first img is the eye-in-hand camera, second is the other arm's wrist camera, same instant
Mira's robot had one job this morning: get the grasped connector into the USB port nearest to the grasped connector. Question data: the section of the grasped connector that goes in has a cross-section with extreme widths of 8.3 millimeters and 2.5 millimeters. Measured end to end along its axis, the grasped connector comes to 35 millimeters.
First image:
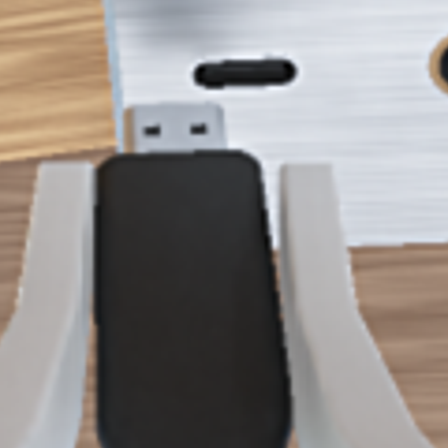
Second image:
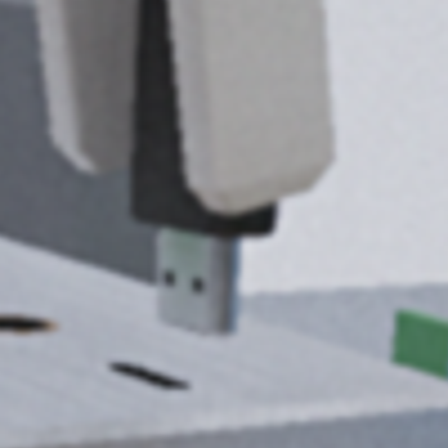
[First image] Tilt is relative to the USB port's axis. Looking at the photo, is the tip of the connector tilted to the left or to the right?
To the left.

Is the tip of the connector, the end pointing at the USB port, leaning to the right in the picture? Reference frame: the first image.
No

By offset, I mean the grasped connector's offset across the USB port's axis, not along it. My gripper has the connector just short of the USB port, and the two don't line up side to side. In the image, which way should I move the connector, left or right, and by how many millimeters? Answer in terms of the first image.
Right, 6 mm
